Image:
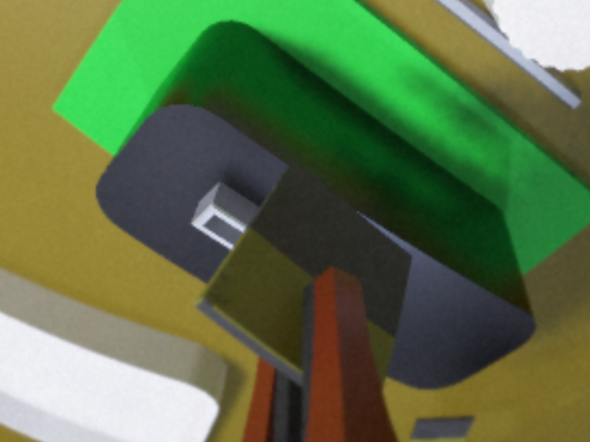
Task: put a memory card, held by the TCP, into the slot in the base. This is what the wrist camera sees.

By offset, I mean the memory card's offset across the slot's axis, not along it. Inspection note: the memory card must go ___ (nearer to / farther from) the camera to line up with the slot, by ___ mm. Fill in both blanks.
Farther from, 16.5 mm

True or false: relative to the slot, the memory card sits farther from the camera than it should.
False

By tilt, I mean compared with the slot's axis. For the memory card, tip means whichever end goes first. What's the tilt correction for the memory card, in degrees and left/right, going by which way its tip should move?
11.6° left

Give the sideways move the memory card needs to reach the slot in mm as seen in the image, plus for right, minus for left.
-12.1 mm

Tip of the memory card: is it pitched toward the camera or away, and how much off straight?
Away, 6.0°
